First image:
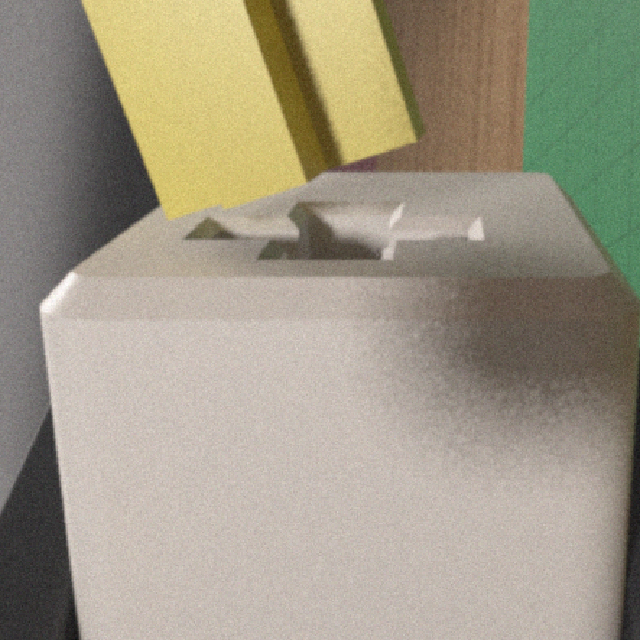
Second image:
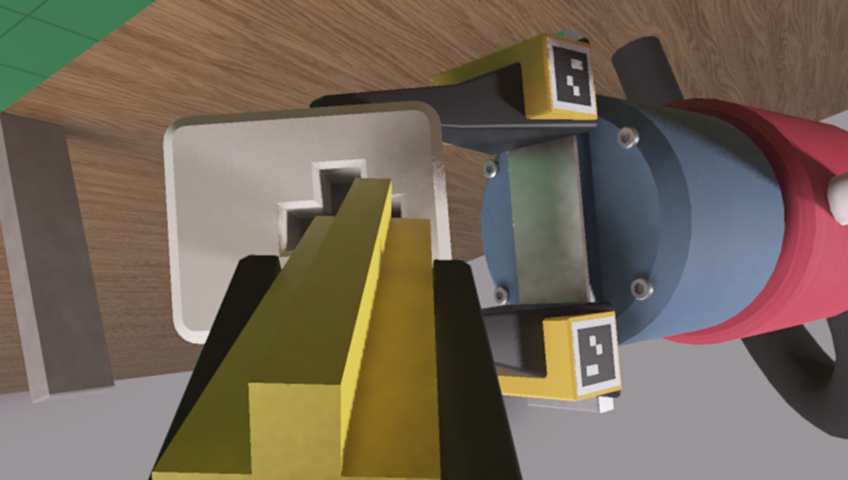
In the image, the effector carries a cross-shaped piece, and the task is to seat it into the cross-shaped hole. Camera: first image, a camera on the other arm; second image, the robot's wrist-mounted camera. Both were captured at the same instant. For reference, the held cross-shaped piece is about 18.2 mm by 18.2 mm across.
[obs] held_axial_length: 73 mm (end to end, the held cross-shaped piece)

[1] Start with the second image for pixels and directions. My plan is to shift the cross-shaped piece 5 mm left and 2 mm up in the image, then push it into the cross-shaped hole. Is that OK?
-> Not yet. Swing the cross-shaped piece's back end 18° up in the image, pivoting on its leading end. Turn it 6° counterclockwise, as seen from its back end. Then make that move, and slide it straight in.
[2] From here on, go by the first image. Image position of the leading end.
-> [298, 176]
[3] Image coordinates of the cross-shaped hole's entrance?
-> [338, 227]
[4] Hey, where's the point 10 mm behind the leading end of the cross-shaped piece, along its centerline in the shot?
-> [248, 34]
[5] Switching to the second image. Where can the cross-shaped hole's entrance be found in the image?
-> [343, 225]
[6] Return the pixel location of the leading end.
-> [373, 234]
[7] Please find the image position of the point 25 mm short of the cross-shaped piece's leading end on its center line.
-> [360, 282]
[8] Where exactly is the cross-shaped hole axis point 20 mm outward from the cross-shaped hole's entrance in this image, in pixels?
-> [330, 214]
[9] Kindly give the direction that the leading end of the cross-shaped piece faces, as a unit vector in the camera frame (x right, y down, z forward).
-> [0.00, -0.25, 0.97]
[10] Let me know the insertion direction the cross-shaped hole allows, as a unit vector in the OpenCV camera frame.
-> [-0.02, 0.06, 1.00]
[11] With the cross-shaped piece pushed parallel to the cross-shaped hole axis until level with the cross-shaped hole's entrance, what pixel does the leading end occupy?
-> [374, 236]
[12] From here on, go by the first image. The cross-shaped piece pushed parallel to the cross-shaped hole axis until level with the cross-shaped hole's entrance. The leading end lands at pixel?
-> [301, 241]
